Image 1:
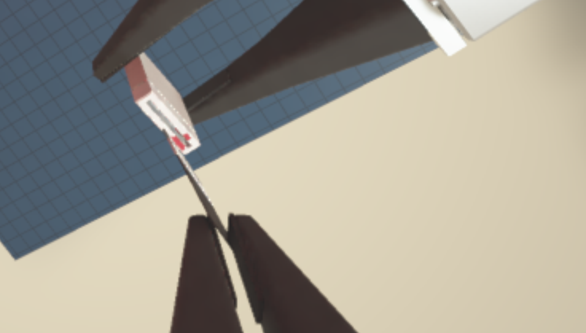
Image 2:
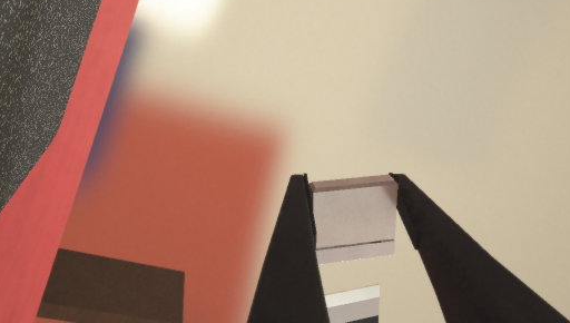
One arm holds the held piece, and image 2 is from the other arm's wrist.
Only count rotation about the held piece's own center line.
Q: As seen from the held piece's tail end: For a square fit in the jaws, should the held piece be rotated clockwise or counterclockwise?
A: Clockwise

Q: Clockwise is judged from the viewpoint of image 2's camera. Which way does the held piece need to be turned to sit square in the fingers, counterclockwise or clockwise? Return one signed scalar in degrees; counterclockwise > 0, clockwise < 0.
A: 30

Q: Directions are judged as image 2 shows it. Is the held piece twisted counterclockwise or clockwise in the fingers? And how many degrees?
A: Clockwise, 30°

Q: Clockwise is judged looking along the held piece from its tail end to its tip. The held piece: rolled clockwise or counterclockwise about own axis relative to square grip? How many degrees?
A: Counterclockwise, 30°
